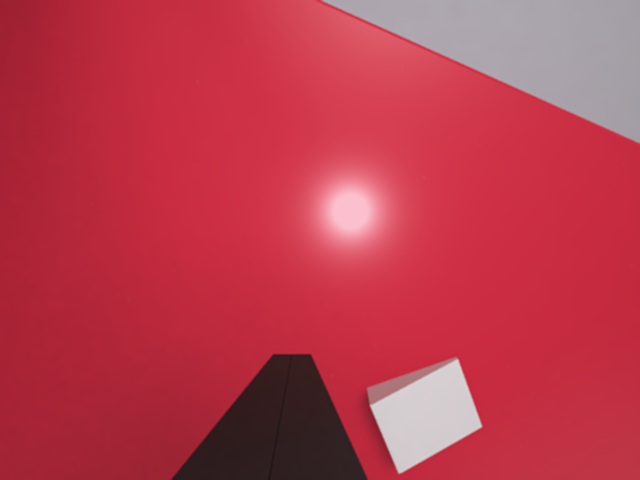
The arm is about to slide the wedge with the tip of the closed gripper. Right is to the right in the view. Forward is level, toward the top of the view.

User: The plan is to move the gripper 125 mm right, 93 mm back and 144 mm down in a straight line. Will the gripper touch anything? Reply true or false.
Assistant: false
